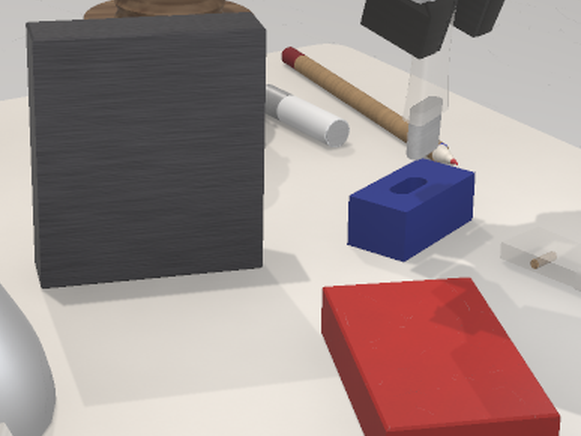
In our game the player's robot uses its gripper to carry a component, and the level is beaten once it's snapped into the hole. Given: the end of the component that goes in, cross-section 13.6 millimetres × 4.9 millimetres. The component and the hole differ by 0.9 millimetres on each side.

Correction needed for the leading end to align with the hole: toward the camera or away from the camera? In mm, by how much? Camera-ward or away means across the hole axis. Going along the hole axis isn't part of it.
away, 2.7 mm
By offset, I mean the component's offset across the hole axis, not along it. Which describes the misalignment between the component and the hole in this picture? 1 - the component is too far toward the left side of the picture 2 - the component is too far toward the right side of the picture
2
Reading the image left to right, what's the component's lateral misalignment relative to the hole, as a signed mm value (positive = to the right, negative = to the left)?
+3.5 mm
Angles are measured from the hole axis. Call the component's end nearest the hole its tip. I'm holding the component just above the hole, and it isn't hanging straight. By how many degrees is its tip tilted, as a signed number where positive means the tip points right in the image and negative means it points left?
-2.0°
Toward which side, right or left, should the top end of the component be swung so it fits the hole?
left
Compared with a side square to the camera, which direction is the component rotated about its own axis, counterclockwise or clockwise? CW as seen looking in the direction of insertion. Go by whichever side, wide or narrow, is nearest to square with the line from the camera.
clockwise
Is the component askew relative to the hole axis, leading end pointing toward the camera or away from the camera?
away
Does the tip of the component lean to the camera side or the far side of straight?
It leans to the far side, by 7.0°.
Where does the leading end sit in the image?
(422,151)
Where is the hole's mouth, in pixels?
(408,185)
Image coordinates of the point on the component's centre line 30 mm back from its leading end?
(430,59)
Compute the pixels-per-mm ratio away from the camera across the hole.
1.3
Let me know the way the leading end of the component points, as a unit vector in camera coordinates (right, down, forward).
[-0.07, 0.89, 0.46]
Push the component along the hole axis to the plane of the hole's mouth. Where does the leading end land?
(420,189)
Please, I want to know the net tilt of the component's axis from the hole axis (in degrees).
7.2°
